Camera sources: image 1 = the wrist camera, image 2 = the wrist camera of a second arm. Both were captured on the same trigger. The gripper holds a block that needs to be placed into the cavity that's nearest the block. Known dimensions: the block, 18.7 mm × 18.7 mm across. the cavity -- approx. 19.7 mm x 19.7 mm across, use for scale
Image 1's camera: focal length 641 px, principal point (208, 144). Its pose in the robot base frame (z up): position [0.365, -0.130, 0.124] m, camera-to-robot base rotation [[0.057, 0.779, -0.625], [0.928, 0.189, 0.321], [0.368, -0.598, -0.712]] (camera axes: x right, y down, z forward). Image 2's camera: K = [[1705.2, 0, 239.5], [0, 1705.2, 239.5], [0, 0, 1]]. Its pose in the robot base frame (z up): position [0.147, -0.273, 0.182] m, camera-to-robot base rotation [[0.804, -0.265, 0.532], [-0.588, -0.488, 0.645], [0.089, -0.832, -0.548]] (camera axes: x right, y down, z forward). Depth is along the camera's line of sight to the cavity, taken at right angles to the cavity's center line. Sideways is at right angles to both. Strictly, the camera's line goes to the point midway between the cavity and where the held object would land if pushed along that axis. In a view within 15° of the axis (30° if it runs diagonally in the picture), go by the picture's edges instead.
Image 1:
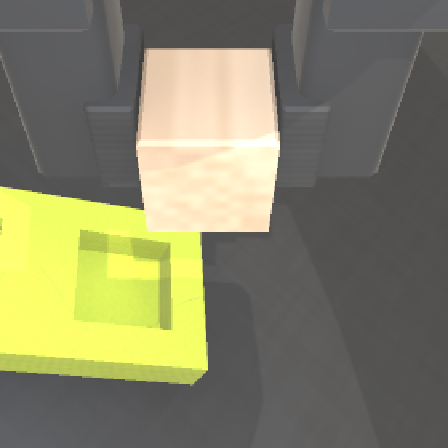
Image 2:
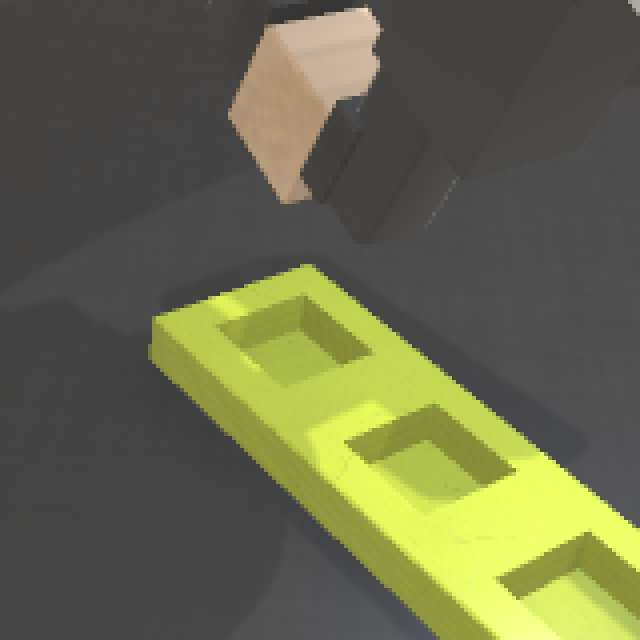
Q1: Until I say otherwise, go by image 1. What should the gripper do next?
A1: Swing the block's upper end 19° right and 10° to the far side, pivoting on its lower end. Turn it 3° counterclockwise, as seen from its upper end. Shift the block 3.4 mm left and 1.9 mm to the near side. Then slide it straight in.
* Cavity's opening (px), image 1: (125, 278)
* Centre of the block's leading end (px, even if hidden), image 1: (207, 184)
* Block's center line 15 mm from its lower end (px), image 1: (207, 124)
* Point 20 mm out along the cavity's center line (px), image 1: (155, 228)
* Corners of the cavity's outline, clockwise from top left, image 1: (80, 229), (170, 242), (172, 330), (73, 320)
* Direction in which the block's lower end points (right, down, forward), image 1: [0.00, 0.64, 0.77]
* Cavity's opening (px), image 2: (294, 339)
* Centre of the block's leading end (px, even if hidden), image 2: (302, 149)
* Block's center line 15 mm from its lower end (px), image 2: (333, 88)
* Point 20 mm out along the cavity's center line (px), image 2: (307, 241)
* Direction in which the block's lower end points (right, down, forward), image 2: [-0.29, 0.59, 0.75]
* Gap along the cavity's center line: 35.5 mm
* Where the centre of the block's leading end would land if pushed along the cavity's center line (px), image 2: (280, 327)
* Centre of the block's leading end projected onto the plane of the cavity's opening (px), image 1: (143, 281)
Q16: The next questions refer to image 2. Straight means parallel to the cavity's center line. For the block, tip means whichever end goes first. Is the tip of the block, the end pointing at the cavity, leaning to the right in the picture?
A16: No
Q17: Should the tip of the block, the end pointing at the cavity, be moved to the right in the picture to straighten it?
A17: Yes
